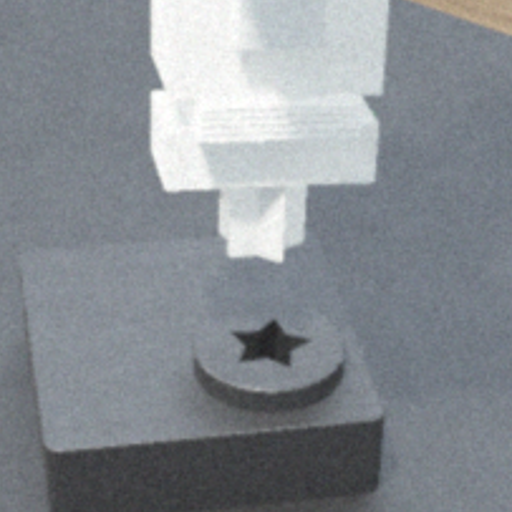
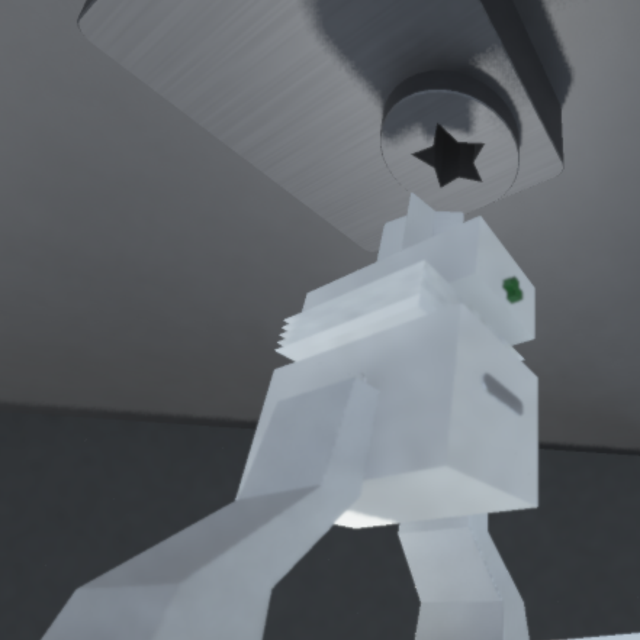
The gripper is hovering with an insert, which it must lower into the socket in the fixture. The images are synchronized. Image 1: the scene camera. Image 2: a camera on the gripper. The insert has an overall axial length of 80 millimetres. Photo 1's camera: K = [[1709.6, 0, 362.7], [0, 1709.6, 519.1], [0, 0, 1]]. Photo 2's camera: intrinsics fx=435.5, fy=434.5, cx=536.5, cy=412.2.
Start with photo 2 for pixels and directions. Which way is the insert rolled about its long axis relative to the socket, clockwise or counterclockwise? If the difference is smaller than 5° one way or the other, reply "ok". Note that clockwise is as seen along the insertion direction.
ok

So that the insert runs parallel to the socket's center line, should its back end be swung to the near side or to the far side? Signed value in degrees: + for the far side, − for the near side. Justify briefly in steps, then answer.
If it were straight, the insert would be seen about 50° from end-on
It's seen about 43° from end-on
Its back end leans 50 - 43 = 7° to the near side, so its leading end points to the far side
=> 7

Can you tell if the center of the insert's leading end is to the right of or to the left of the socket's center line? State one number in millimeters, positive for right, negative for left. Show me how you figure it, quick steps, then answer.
Leading end at (429, 227), socket at (451, 159)
Gap along the axis ≈ 29.8 mm
Pushed straight in, it lands at (434, 149)
Its miss has a component of 17.6 px left
Scale that way ≈ 3.33 px/mm
Offset = 17.6 / 3.33 = 5.3 mm
=> -5.3

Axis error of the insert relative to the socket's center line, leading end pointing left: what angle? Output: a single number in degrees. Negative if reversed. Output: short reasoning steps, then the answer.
Leading end at (429, 227)
50 mm back along its center line: (407, 379)
If it were straight, that would be at (417, 389)
The difference has a component of 10.1 px left
At about 4.25 px/mm, that's 10.1 / 4.25 = 2.4 mm
Its back end leans asin(2.4 / 50) = 3° that way, so its leading end points right
=> -3

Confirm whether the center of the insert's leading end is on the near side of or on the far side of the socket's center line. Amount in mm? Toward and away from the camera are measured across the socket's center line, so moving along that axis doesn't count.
2.6 mm to the near side

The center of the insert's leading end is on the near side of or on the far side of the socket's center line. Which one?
Near side
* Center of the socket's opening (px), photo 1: (269, 343)
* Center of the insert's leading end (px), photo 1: (259, 244)
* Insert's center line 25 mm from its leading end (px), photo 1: (262, 158)
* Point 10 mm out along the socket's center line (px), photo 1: (270, 314)
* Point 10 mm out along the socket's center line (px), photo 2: (450, 184)
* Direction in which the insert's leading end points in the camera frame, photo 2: [0.00, -0.91, 0.42]
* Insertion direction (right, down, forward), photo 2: [-0.02, -0.95, 0.31]
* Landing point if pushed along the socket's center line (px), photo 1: (257, 333)

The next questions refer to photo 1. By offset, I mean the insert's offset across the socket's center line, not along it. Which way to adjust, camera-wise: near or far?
Near.

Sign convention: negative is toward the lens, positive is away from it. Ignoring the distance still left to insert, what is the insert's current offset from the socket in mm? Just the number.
4.9
